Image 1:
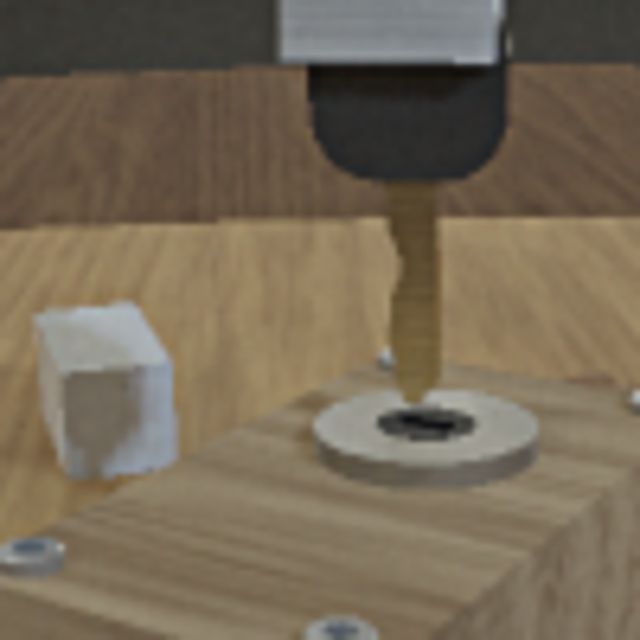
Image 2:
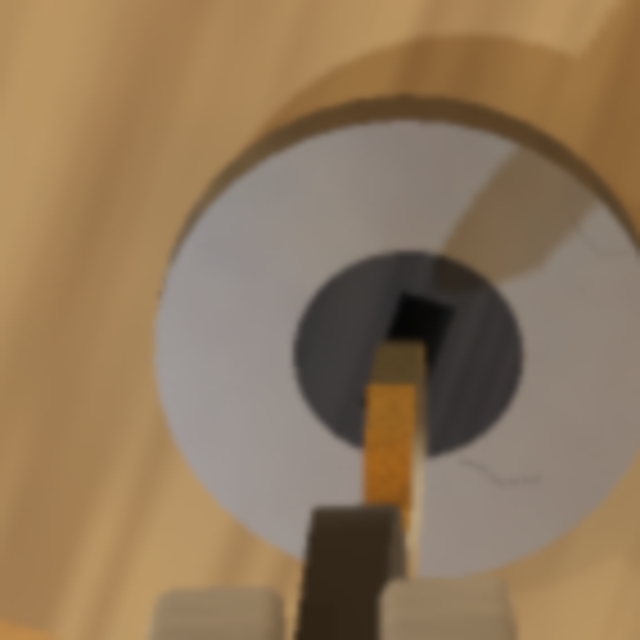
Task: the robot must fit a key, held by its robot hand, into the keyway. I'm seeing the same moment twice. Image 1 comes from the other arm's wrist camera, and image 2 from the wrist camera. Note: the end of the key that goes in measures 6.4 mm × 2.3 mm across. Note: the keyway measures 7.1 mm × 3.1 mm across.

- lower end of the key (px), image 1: [413, 399]
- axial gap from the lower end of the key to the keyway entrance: 3.1 mm
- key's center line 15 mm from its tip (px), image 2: [389, 515]
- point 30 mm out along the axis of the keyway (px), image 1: [427, 180]

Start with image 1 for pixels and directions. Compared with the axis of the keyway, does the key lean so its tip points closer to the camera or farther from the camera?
farther

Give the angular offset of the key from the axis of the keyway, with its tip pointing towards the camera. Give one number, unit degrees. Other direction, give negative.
-2
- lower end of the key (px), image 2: [402, 359]
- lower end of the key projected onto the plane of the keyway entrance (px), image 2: [402, 330]

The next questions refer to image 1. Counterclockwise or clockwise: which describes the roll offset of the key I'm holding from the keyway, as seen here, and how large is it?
Counterclockwise, 22°.
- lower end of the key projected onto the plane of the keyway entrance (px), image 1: [413, 423]
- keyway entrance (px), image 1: [426, 423]

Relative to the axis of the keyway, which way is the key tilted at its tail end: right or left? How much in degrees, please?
1° left
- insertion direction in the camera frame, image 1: [0.00, 0.93, 0.38]
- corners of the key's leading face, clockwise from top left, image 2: [378, 343], [423, 342], [425, 375], [381, 376]
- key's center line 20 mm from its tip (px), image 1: [411, 239]
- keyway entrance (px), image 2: [408, 356]

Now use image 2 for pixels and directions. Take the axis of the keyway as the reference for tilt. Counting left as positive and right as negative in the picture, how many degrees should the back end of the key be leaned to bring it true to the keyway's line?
-2°
